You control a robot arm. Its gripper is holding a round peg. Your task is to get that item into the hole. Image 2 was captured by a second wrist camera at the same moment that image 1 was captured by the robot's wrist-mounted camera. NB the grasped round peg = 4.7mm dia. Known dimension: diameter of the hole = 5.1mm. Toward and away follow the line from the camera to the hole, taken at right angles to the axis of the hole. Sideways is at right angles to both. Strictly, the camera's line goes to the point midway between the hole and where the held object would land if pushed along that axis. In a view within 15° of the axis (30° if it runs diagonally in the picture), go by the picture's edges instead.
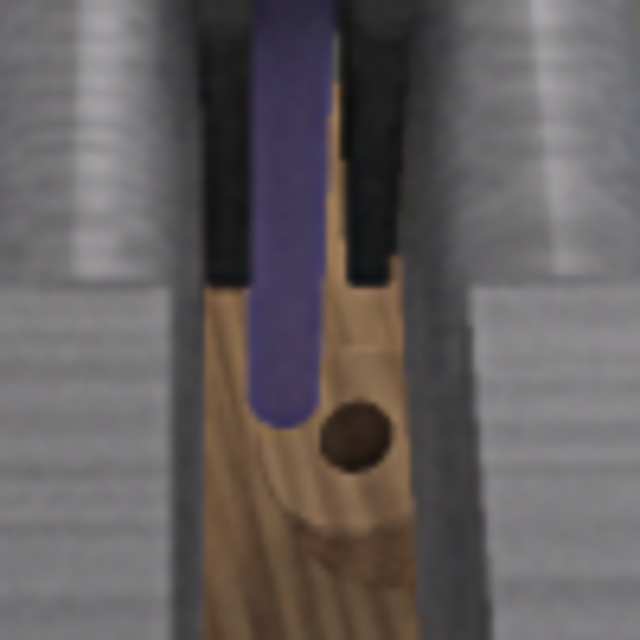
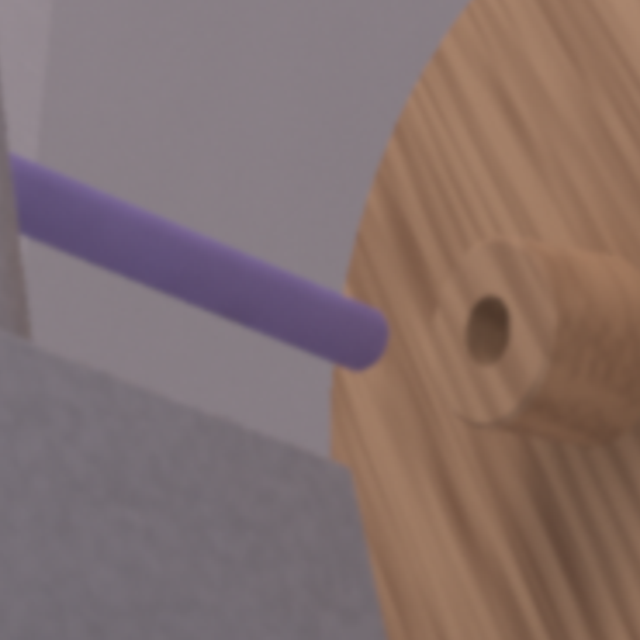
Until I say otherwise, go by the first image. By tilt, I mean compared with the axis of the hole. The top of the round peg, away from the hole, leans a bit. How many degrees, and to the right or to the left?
14.6° to the right

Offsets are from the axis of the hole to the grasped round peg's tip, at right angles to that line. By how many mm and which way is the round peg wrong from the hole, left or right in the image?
2.8 mm left

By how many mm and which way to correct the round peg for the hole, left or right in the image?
2.8 mm right
